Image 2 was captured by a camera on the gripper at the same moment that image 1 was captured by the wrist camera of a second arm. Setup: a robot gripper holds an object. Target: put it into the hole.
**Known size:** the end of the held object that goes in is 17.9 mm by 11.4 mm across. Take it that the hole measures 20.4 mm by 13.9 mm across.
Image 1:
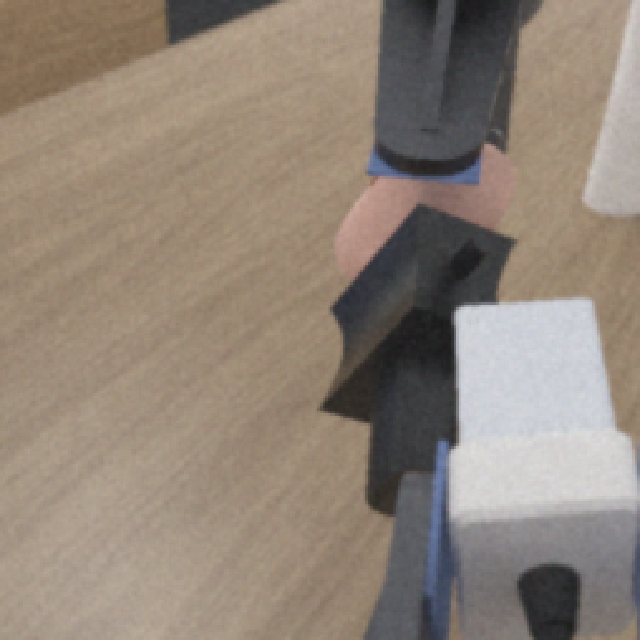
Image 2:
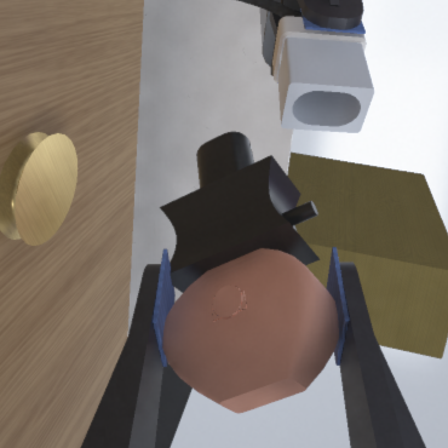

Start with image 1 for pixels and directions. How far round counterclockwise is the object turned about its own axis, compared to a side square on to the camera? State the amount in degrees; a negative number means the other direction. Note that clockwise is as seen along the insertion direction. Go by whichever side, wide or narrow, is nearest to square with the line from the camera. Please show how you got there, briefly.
Across its tip, its midline runs from (379, 485) to (441, 501)
Square to the camera, that would run from (375, 493) to (445, 493)
So it's rolled about 27° counterclockwise
Answer: 27

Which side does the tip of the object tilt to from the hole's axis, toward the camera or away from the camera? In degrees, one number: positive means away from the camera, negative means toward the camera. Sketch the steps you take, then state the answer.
Tip at (410, 493)
50 mm back along its center line: (421, 247)
If it were straight, that would be at (412, 274)
The difference has a component of 28.4 px toward the camera
At about 3.84 px/mm, that's 28.4 / 3.84 = 7.4 mm
Its tail end leans asin(7.4 / 50) = 9° that way, so its tip points away from the camera
Answer: 9

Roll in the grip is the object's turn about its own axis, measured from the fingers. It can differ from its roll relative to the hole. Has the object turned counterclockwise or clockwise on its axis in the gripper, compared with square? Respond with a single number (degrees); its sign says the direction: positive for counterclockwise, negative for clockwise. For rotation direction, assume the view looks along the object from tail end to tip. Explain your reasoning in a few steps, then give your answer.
Across its tip, its midline runs from (379, 485) to (441, 501)
Square in the fingers, that would run from (375, 493) to (445, 494)
So it's rolled about 27° counterclockwise
Answer: 27

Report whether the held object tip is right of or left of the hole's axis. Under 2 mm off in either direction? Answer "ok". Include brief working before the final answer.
Tip at (410, 493), hole at (525, 366)
Gap along the axis ≈ 1.7 mm
Pushed straight in, it lands at (410, 503)
Its miss has a component of 120.2 px left
Scale that way ≈ 6.78 px/mm
Offset = 120.2 / 6.78 = 17.7 mm
Answer: left

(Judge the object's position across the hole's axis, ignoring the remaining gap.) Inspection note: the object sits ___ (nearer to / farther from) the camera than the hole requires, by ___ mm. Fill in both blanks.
Farther from, 30.0 mm

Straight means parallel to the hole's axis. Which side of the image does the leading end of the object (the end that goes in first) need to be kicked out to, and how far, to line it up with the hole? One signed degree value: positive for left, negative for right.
-3°

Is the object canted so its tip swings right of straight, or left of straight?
Left

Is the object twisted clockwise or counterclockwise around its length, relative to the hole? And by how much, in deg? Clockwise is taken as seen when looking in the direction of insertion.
counterclockwise, 33°

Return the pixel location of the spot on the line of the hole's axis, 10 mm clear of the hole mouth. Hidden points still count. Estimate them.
(519, 314)

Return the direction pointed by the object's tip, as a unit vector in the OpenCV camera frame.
[0.05, 0.72, -0.70]

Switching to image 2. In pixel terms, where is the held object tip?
(222, 148)

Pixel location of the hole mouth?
(326, 109)

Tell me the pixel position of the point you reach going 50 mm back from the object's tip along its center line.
(246, 292)

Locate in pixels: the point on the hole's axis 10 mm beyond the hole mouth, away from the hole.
(330, 133)

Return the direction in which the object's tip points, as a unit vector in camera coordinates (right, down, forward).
[-0.14, -0.66, 0.74]

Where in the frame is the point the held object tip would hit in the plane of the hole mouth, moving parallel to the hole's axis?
(223, 144)

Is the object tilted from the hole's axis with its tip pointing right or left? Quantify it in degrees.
left, 9°

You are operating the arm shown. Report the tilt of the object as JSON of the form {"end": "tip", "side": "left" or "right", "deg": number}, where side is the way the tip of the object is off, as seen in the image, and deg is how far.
{"end": "tip", "side": "left", "deg": 9}
